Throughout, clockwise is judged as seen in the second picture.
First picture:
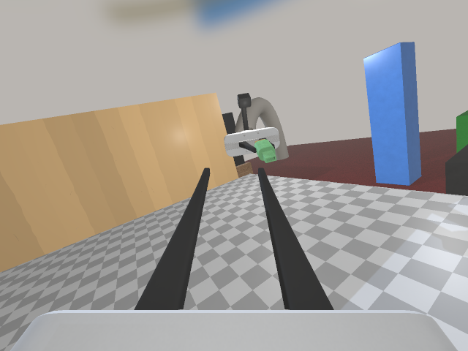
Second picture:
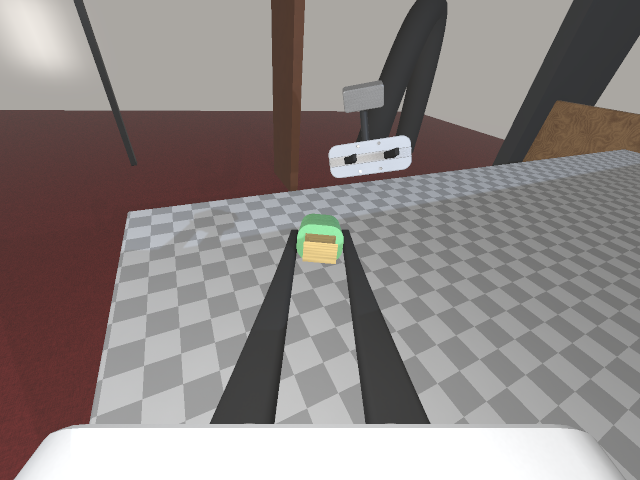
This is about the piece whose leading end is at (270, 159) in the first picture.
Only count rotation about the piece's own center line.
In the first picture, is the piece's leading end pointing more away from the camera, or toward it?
Toward
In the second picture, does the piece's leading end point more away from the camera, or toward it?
Away
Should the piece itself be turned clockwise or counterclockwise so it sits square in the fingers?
Counterclockwise
